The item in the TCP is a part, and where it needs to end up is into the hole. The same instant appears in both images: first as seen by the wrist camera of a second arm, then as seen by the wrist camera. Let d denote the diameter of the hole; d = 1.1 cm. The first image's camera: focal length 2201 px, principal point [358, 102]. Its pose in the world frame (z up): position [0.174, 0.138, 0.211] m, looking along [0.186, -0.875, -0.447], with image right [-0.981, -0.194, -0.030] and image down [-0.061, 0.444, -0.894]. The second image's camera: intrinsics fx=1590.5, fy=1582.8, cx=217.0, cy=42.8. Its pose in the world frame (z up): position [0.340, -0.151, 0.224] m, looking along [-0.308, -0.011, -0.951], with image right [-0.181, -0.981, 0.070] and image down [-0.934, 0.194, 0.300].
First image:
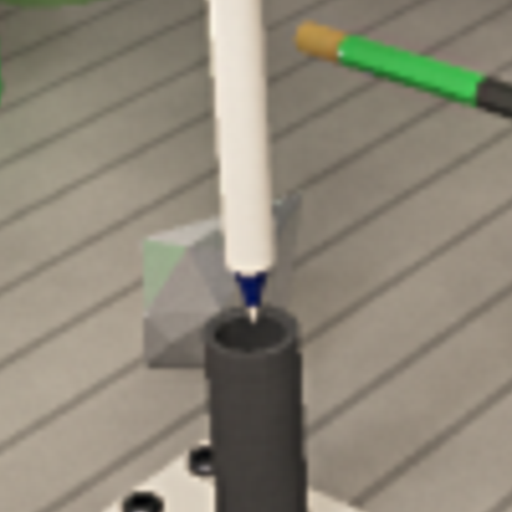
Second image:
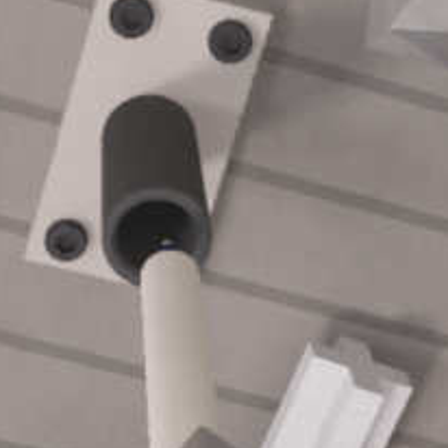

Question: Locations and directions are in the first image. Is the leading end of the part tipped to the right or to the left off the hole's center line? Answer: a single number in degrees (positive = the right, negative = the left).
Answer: 0
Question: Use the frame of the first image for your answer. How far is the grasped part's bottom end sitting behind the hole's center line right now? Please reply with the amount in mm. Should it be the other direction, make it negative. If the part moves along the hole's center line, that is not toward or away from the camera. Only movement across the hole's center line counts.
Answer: 1
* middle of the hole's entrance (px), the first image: [251, 330]
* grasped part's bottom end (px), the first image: [253, 318]
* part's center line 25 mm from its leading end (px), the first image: [245, 176]
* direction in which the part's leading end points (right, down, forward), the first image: [0.03, 0.89, 0.45]
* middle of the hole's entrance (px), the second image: [157, 239]
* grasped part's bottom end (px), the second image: [167, 243]
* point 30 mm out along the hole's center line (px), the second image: [166, 346]
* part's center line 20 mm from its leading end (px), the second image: [173, 311]
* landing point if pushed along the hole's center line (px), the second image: [166, 238]
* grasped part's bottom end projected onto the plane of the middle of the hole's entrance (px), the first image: [254, 326]
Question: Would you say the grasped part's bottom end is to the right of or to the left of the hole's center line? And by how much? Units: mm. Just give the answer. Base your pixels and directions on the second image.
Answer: 1 mm right
